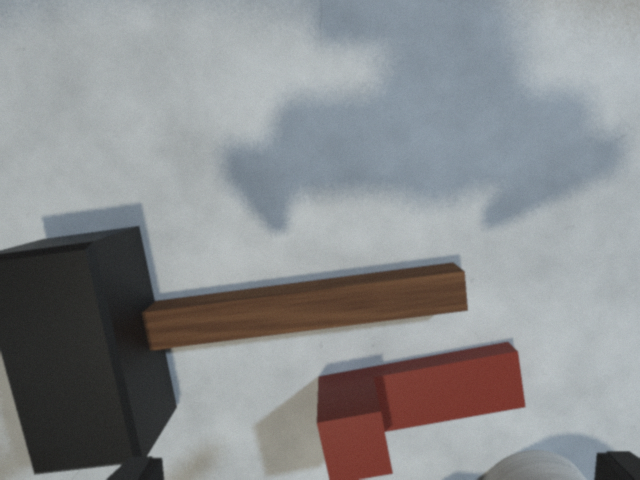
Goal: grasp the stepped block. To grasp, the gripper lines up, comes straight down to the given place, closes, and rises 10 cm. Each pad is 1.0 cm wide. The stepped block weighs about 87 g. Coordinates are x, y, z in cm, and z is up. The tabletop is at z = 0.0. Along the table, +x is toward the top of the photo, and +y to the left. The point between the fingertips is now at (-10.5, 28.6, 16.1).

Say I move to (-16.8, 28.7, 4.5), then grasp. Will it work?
Yes.

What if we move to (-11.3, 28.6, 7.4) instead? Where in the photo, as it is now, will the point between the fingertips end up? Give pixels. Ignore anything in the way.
(353, 350)

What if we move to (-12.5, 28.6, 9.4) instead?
(356, 401)

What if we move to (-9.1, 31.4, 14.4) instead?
(262, 381)
